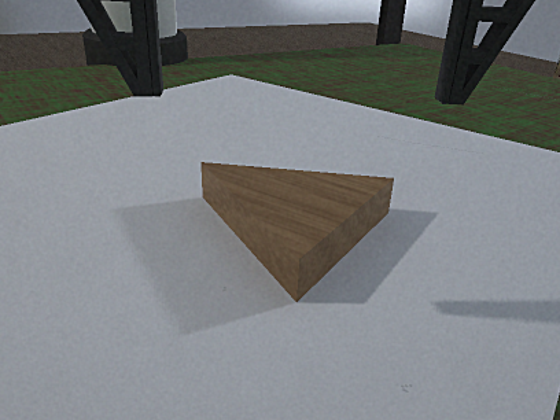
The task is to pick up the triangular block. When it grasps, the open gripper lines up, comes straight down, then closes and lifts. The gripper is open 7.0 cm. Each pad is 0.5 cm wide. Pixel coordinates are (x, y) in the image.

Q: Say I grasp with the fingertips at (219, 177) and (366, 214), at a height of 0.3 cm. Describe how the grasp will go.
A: A finger hits the triangular block on the way in.
